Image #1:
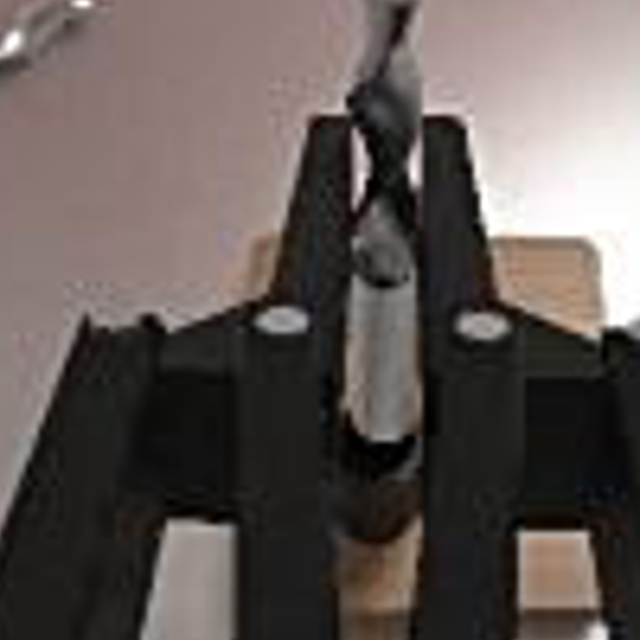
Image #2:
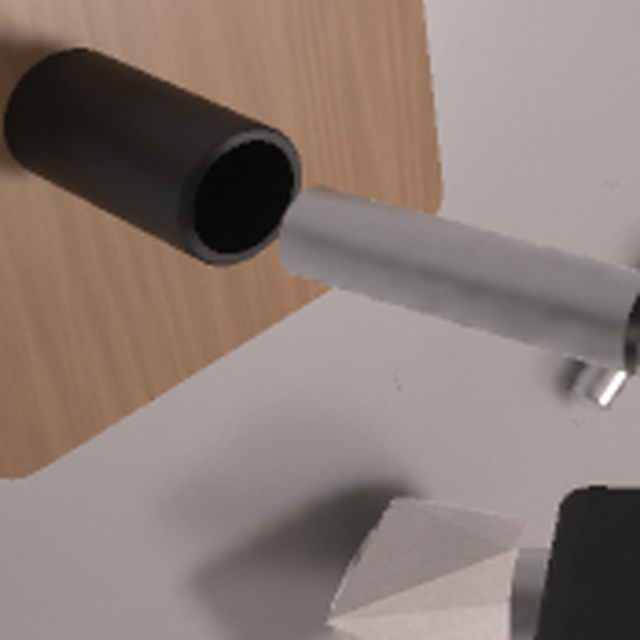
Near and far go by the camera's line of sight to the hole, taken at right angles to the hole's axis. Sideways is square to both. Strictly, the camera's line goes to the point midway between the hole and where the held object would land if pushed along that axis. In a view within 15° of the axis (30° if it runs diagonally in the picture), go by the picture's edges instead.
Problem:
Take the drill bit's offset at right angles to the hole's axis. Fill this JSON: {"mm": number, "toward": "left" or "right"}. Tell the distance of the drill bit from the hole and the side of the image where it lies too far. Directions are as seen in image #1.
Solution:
{"mm": 1, "toward": "right"}

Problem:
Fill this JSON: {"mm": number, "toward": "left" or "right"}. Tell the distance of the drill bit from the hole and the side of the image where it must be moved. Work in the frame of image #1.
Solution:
{"mm": 1, "toward": "left"}

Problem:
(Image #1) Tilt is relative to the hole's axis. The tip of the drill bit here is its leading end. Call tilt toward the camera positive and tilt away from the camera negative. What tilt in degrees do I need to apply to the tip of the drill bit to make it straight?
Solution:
-11°

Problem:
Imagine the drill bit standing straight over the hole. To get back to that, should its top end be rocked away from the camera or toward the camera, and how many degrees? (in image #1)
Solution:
Toward the camera, 11 degrees.
